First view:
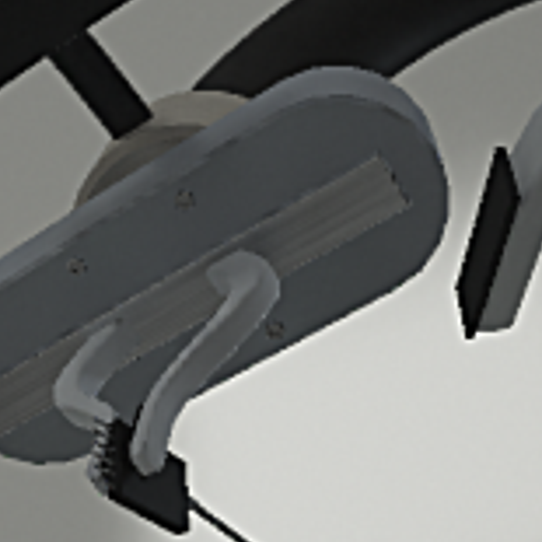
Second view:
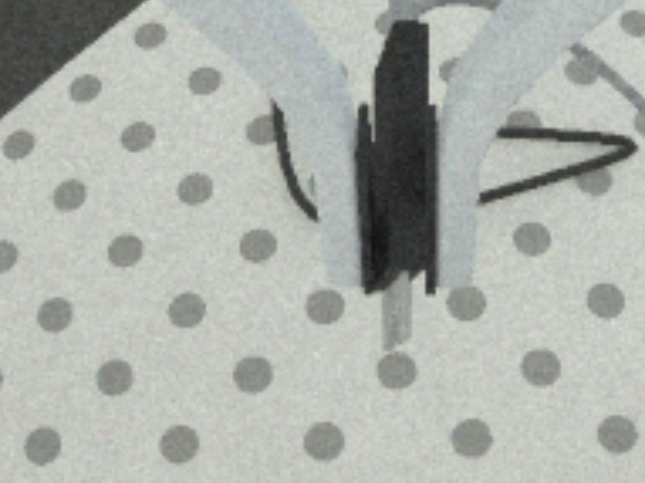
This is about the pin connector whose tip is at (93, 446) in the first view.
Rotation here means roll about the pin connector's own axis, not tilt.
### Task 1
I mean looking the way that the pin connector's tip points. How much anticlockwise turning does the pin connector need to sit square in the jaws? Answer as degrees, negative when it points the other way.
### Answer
-10

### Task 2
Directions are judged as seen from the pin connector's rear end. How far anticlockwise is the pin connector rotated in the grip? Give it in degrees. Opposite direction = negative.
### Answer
10

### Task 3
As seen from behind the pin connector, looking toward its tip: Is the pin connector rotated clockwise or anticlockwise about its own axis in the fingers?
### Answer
anticlockwise
